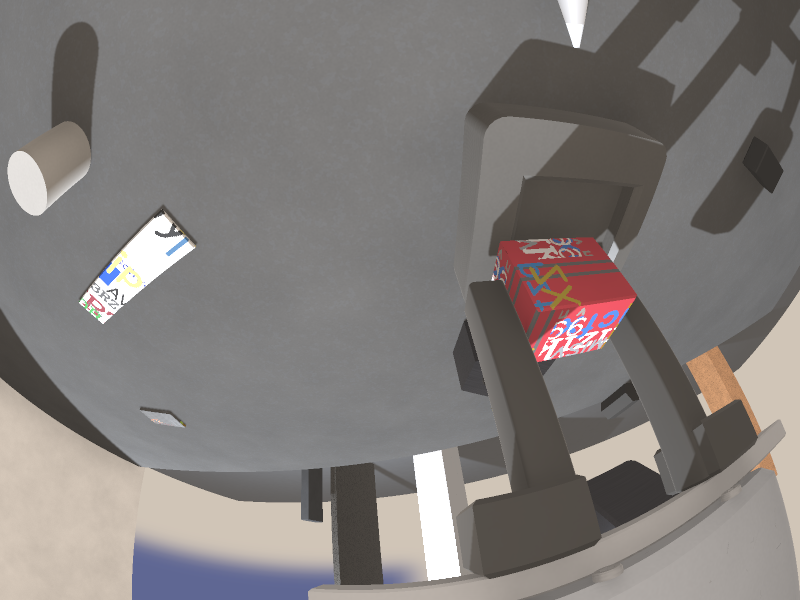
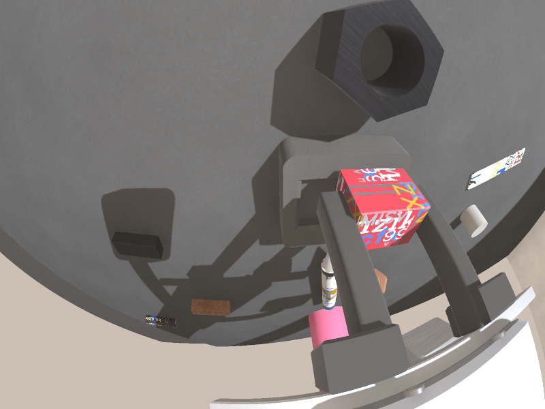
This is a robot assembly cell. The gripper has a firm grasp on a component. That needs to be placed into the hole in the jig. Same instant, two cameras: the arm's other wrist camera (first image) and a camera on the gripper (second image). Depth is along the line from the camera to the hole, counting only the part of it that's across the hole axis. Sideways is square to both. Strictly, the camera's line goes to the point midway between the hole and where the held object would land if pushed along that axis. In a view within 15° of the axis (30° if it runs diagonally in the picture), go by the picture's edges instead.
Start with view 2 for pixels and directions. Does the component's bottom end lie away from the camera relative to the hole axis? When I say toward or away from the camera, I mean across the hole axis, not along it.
no
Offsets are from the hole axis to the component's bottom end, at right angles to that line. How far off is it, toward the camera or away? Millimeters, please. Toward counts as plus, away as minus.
+4.4 mm
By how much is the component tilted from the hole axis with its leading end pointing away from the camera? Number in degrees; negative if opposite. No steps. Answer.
1
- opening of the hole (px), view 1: x=576, y=232
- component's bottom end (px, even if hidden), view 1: x=539, y=268
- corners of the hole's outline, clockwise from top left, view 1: x=529, y=183, x=638, y=190, x=606, y=268, x=508, y=275
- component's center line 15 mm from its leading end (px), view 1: x=561, y=305
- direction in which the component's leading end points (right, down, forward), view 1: [-0.11, -0.72, 0.68]
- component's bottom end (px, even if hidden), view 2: x=367, y=188
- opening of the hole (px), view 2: x=340, y=205
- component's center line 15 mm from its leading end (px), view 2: x=380, y=213
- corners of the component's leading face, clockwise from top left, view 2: x=340, y=169, x=401, y=168, x=387, y=203, x=332, y=208
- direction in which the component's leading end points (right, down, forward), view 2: [-0.06, -0.70, 0.71]
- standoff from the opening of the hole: 2.0 mm
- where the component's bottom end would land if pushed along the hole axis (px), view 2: x=365, y=185
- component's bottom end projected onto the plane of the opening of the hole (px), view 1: x=537, y=264
